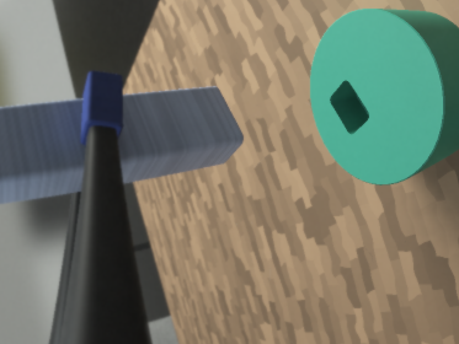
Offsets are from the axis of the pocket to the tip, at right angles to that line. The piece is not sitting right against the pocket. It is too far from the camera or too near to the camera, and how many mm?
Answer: Too near to the camera, by 20.3 mm.
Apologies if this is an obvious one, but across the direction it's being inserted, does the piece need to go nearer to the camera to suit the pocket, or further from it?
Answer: further
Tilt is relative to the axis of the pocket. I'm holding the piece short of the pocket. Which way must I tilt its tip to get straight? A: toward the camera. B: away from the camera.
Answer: A
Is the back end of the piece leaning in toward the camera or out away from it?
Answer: toward
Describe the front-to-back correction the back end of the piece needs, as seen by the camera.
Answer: Leaning away from the camera
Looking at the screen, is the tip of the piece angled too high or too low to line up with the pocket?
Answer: Too low
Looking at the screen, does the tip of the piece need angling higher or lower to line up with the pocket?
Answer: Higher
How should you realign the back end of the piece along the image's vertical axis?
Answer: Tilt it down
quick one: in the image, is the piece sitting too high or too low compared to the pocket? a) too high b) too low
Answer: a
